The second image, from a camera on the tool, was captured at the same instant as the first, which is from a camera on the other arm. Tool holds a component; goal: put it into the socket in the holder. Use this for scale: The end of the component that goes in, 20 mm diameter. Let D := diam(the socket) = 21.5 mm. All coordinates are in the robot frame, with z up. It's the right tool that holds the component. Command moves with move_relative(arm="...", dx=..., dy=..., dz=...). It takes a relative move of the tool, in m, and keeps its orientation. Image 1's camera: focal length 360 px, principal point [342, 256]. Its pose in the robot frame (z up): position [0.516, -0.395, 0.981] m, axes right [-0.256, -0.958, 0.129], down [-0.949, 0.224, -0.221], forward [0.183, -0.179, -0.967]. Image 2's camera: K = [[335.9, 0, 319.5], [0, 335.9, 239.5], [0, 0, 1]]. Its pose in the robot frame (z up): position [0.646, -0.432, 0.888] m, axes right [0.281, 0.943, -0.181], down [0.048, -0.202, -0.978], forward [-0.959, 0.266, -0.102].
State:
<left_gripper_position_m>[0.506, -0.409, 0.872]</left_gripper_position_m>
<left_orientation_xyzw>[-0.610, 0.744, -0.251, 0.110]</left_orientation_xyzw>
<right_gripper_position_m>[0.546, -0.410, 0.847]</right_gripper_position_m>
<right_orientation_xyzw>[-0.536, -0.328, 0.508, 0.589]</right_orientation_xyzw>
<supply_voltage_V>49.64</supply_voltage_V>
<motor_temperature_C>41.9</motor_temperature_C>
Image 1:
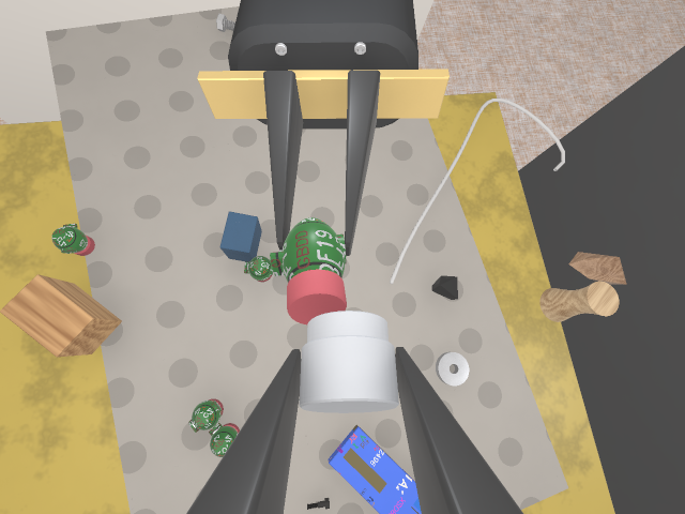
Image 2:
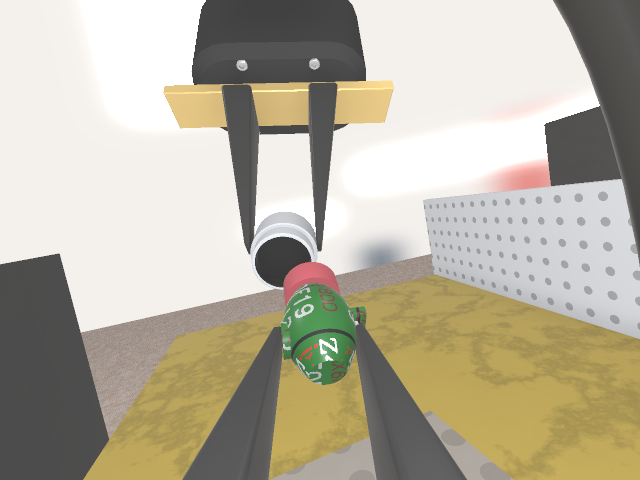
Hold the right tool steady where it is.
move_relative(arm="right", dx=0.000, dy=0.000, dz=0.000)

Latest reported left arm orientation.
[-0.610, 0.744, -0.251, 0.110]
